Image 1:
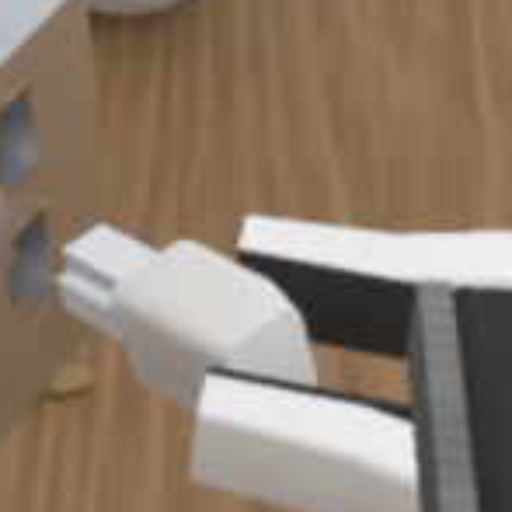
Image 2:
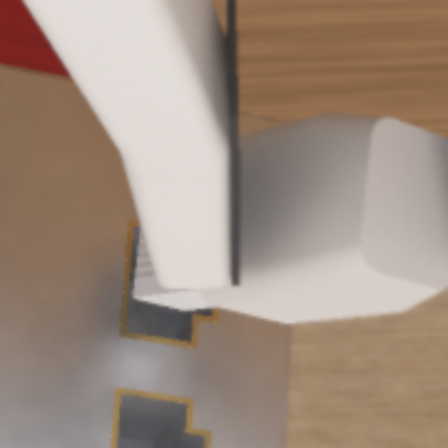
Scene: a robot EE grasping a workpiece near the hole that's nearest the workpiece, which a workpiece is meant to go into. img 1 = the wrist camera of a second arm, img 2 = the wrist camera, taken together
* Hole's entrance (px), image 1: [33, 261]
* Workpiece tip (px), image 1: [93, 272]
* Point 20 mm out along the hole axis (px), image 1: [168, 303]
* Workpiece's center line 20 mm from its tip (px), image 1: [186, 323]
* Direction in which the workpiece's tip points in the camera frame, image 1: [-0.65, -0.37, 0.66]
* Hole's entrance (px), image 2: [162, 284]
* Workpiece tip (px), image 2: [163, 249]
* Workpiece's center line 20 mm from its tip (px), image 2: [288, 227]
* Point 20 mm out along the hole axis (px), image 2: [213, 209]
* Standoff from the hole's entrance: 7.9 mm
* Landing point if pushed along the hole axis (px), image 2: [145, 277]
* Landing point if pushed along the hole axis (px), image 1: [40, 256]
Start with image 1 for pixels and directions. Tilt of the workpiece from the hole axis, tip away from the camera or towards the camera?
Away
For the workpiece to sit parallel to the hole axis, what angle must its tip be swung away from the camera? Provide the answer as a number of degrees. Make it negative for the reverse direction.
-24
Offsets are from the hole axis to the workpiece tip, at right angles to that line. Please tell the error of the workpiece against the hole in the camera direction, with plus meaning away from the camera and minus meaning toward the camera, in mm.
+1.7 mm
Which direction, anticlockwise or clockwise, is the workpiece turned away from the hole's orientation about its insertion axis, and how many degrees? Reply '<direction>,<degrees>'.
anticlockwise,3
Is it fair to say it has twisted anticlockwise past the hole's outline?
Yes
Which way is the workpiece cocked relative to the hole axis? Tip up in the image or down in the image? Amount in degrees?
8° up
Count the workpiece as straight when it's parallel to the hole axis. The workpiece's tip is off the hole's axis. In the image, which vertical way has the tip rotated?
Up
